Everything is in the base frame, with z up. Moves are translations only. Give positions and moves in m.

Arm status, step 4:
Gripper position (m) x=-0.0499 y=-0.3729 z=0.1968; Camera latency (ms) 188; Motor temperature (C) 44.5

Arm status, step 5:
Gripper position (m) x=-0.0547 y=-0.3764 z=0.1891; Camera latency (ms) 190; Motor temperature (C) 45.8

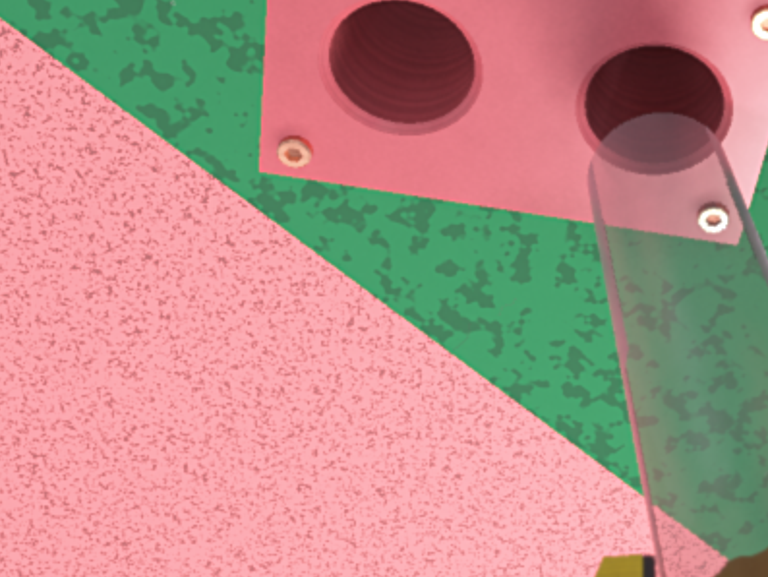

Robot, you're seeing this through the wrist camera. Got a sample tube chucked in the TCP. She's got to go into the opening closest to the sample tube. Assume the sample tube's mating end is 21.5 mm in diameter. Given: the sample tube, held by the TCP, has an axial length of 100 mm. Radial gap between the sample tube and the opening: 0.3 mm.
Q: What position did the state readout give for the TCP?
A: x=-0.0547 y=-0.3764 z=0.1891

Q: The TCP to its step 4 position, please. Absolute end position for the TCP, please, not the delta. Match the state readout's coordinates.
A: x=-0.0499 y=-0.3729 z=0.1968

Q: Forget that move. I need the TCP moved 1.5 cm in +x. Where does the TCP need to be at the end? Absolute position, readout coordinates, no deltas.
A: x=-0.0397 y=-0.3764 z=0.1891
